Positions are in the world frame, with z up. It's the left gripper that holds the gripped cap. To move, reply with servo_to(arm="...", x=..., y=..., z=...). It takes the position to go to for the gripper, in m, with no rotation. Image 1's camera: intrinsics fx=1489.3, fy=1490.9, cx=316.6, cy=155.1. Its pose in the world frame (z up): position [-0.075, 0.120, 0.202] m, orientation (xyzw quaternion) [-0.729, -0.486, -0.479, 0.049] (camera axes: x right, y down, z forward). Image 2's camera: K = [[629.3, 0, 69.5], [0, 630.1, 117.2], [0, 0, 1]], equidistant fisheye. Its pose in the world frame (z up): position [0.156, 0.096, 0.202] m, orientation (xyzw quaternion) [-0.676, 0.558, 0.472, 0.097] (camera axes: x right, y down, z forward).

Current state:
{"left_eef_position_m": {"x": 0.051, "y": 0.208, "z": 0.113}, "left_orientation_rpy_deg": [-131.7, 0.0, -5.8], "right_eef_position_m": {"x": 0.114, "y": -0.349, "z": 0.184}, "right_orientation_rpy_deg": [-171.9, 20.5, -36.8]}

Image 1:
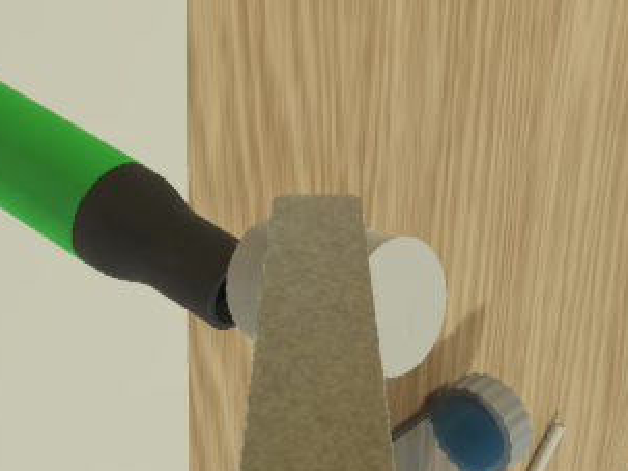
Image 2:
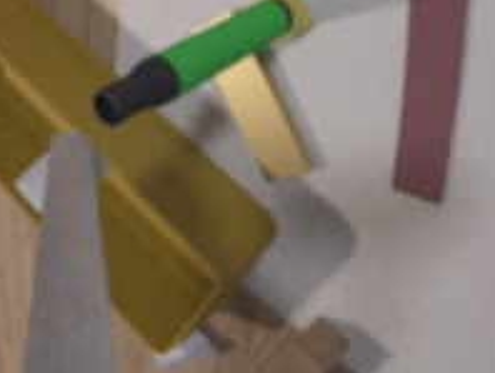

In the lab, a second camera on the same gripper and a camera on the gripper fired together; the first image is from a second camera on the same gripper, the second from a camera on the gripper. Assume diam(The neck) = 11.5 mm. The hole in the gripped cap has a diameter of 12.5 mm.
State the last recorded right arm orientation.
[-171.9, 20.5, -36.8]

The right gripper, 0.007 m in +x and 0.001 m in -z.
servo_to(arm="right", x=0.121, y=-0.349, z=0.183)

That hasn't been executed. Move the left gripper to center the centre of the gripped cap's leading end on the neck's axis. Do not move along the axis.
servo_to(arm="left", x=0.060, y=0.210, z=0.113)
